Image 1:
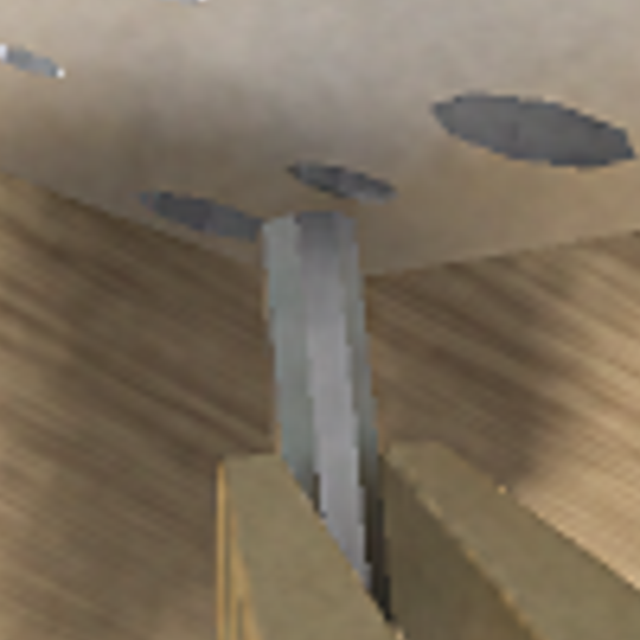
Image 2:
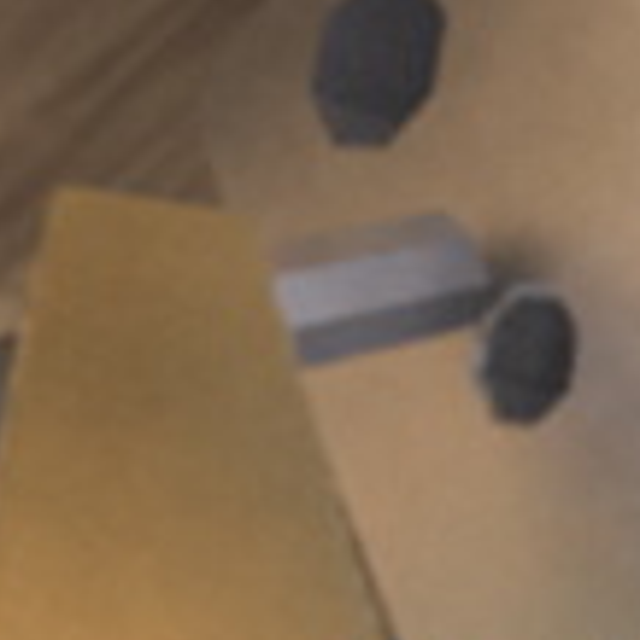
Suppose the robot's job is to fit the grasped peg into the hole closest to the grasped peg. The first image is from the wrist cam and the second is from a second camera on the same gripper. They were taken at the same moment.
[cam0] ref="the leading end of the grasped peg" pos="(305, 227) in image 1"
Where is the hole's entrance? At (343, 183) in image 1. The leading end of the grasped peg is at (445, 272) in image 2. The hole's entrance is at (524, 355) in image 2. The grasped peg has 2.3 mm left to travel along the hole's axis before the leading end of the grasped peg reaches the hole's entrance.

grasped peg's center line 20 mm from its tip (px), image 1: (330, 502)
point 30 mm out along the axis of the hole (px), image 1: (216, 608)
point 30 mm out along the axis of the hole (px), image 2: (91, 236)
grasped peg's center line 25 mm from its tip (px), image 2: (70, 355)
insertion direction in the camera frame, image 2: [0.74, 0.35, 0.57]
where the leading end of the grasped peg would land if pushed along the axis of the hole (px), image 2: (473, 280)
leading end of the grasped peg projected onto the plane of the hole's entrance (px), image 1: (313, 196)
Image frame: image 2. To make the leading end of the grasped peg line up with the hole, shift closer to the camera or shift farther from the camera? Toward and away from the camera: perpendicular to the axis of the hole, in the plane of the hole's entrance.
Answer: closer
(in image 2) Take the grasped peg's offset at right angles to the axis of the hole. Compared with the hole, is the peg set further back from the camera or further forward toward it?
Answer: Further back
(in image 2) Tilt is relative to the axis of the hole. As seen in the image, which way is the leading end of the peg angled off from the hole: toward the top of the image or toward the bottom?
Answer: top
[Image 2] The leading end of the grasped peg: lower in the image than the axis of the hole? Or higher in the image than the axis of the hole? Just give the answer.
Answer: higher
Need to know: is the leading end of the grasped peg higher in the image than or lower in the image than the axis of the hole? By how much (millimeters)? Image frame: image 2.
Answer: higher, 3.2 mm
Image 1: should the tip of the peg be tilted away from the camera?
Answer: no
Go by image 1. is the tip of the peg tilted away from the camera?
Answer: yes
